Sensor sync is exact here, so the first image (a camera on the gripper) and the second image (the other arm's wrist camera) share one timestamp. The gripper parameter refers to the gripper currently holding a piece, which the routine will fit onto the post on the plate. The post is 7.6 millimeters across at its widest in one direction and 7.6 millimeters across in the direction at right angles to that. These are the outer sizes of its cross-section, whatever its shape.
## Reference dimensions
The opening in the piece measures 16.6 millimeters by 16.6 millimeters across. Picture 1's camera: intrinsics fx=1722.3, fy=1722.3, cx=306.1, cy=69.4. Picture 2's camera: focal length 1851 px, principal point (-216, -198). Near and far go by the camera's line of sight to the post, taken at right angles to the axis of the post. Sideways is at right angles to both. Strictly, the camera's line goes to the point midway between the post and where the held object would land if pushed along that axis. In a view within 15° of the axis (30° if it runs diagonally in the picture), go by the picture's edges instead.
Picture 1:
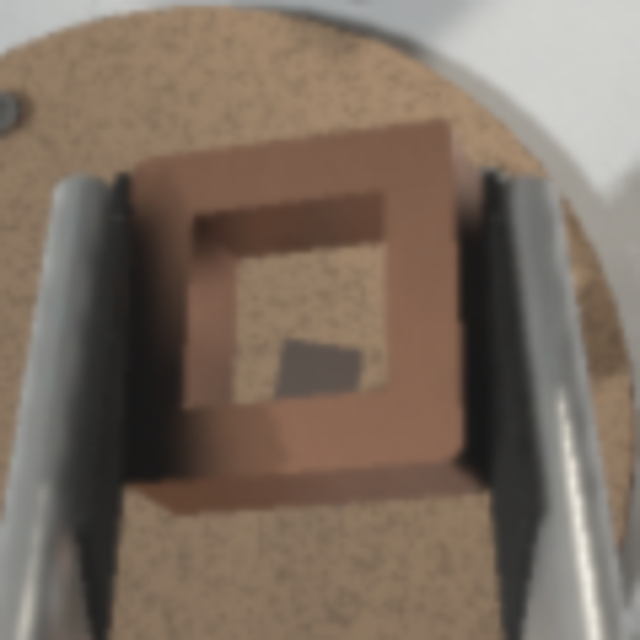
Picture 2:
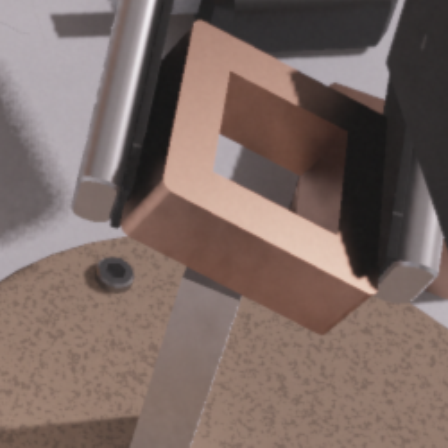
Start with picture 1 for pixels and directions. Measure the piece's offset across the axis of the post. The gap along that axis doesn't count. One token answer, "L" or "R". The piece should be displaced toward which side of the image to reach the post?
L
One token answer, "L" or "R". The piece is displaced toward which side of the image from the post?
R
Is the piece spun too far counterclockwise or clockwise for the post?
Counterclockwise
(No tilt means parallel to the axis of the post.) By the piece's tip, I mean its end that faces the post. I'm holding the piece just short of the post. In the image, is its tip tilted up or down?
Down
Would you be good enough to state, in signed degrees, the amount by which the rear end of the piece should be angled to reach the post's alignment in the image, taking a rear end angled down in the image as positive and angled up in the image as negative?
+4°
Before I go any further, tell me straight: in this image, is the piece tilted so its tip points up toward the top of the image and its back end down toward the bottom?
No
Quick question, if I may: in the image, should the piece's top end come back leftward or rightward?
It should come back 19° rightward.
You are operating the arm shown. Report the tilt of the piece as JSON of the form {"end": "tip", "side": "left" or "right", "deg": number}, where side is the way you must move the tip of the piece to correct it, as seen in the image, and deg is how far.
{"end": "tip", "side": "left", "deg": 19}
